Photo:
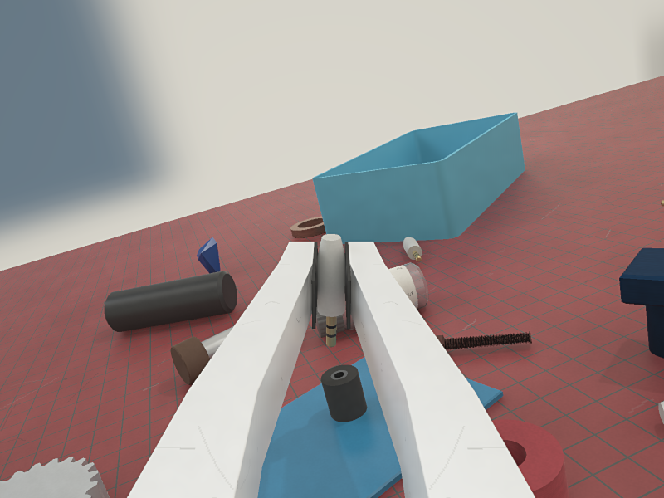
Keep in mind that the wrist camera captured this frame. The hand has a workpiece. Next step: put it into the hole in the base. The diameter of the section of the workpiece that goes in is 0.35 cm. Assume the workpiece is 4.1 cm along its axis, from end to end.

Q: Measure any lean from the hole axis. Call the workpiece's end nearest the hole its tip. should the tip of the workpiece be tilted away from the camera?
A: no
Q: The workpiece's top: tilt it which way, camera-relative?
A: Away from the camera.
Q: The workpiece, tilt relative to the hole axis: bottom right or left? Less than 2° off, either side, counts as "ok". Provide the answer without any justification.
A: Left
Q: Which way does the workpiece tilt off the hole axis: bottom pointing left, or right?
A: Left
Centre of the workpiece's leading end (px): (331, 345)
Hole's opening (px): (339, 374)
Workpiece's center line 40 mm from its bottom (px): (331, 239)
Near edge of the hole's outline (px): (340, 377)
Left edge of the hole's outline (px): (334, 376)
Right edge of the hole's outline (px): (344, 373)
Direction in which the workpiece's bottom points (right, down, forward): [0.00, 0.93, 0.37]
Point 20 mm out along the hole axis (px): (326, 325)
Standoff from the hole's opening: 12.0 mm
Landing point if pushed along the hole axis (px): (339, 374)
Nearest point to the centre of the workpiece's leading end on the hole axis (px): (331, 345)
